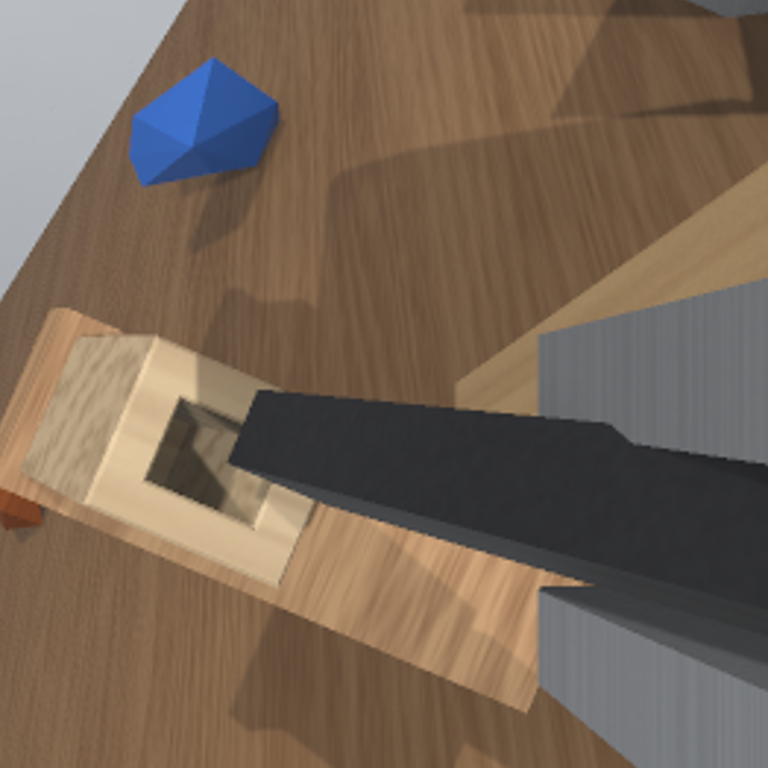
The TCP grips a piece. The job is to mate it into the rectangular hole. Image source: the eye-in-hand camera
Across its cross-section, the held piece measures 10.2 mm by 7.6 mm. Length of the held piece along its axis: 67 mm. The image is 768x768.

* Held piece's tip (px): x=292, y=447
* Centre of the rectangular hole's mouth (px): x=218, y=462
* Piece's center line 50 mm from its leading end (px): x=710, y=532
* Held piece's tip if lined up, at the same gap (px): x=226, y=464
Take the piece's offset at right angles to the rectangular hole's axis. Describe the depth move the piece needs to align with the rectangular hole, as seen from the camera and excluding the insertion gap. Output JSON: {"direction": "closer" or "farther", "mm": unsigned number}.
{"direction": "closer", "mm": 5.7}
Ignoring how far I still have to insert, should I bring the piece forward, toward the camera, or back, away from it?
I should bring it forward.
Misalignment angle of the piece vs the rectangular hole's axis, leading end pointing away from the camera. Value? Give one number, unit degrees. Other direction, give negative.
0
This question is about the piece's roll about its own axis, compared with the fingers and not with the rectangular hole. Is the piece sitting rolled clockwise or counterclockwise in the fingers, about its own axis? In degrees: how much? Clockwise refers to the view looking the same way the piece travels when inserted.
Clockwise, 23°
